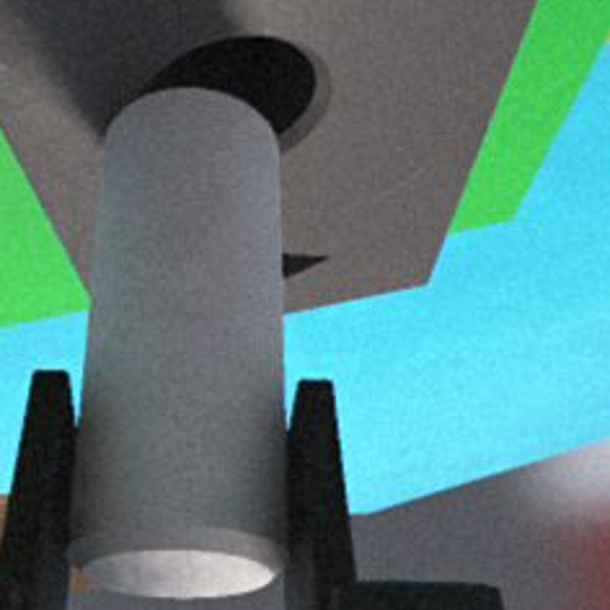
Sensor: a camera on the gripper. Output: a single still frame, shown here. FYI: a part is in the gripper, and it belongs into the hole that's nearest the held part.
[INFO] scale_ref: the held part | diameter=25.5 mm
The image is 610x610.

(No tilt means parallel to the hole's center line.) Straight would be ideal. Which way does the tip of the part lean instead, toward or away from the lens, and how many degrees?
Away from the lens, 9°
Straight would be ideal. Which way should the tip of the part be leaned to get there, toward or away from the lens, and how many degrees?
Toward the lens, 9°
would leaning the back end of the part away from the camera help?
yes
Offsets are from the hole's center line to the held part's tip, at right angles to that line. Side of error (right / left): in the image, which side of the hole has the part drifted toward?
Left
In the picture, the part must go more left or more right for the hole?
More right
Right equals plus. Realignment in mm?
7 mm
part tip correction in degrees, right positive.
-11
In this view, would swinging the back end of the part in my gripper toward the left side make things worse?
Yes
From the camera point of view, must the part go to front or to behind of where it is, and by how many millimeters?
To front, 2 mm
